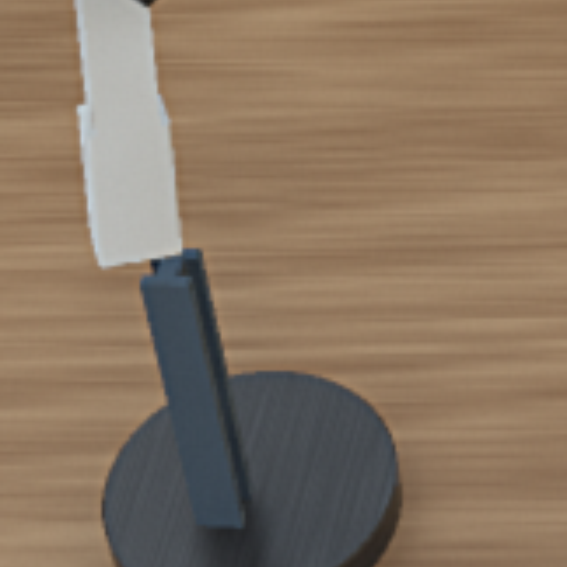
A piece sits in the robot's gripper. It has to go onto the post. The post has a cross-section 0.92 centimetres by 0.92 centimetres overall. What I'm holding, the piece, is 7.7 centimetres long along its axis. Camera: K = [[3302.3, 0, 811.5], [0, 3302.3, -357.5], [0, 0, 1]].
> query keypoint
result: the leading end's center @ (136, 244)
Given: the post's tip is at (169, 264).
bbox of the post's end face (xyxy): [144, 247, 195, 281]
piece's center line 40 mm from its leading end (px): (115, 35)
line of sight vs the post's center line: 44°
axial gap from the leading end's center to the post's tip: 0.015 m
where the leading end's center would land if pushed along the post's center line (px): (149, 300)
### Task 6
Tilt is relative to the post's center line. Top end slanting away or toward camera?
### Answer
away
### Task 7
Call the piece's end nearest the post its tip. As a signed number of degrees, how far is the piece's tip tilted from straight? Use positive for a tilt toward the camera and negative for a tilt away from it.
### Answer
+19°
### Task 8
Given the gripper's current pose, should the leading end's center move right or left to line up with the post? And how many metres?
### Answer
right, 0.005 m
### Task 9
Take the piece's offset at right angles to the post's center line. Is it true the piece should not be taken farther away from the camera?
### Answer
No
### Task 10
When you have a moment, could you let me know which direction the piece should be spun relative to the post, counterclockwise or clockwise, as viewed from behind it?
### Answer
Clockwise
